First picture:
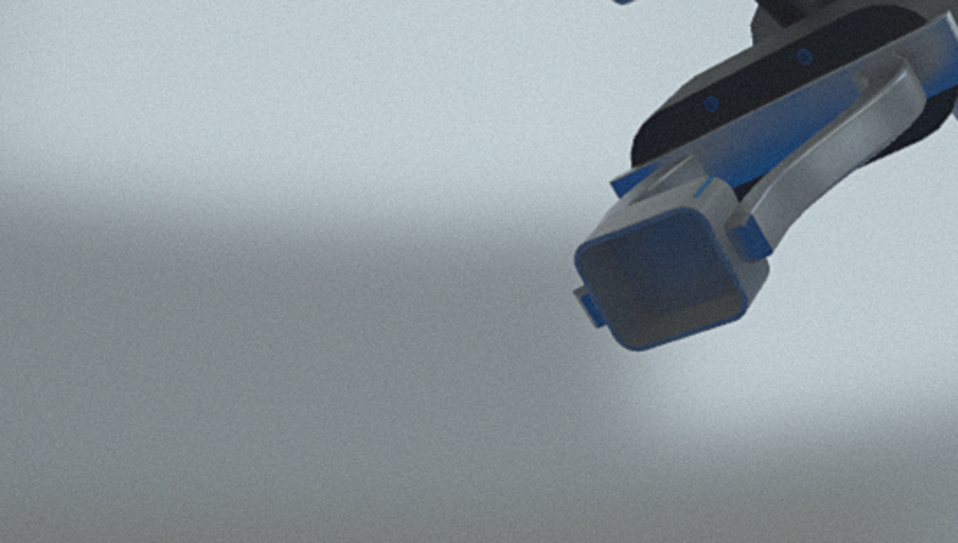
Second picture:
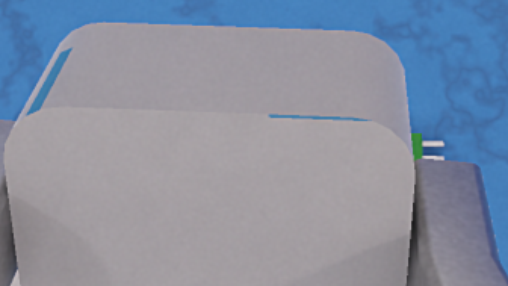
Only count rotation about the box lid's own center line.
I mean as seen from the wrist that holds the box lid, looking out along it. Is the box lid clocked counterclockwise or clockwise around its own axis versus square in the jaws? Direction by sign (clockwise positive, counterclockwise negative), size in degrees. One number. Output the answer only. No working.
-4
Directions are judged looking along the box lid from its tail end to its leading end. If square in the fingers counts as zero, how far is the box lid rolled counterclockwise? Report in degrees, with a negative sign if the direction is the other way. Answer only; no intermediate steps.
4
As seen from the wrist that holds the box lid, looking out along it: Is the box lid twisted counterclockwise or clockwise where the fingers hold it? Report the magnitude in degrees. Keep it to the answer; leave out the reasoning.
4° counterclockwise
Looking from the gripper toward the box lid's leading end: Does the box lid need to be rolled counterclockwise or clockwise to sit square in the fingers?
Clockwise
